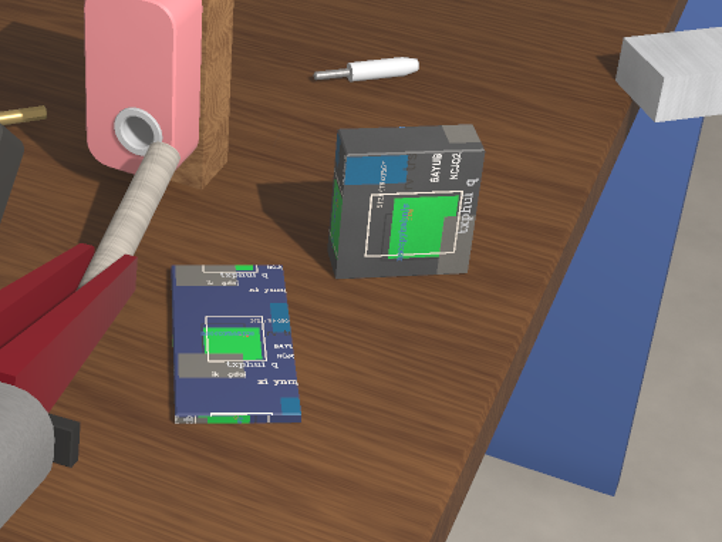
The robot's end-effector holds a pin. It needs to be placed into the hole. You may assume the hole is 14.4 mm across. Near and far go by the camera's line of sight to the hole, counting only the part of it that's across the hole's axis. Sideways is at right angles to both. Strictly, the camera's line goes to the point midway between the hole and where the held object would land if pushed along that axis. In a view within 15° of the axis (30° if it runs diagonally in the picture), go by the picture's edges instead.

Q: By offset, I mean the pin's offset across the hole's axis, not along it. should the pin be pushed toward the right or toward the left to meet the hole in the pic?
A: toward the left
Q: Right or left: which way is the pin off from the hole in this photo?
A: It's off to the right.
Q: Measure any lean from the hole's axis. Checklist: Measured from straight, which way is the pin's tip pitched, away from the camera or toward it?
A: The tip is pitched 12° toward the camera.
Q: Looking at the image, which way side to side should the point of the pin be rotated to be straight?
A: Right
